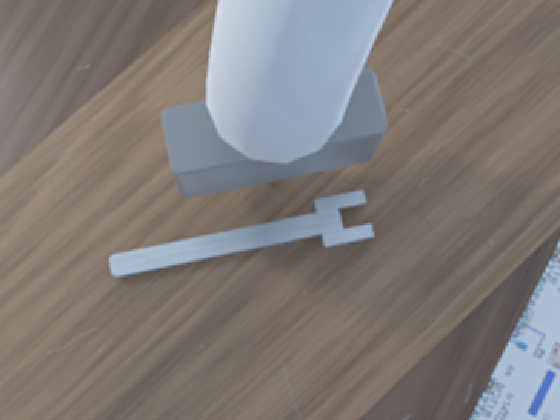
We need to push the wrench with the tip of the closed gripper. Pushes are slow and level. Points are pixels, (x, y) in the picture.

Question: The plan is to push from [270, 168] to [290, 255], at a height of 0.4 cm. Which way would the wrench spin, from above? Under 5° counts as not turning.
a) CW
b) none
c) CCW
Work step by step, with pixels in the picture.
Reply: In the picture, it goes mostly down.
The center of mass is at [251, 238].
The push's line passes right of the center of mass.
Pushing down, right of the center of mass, turns it clockwise.
Answer: a
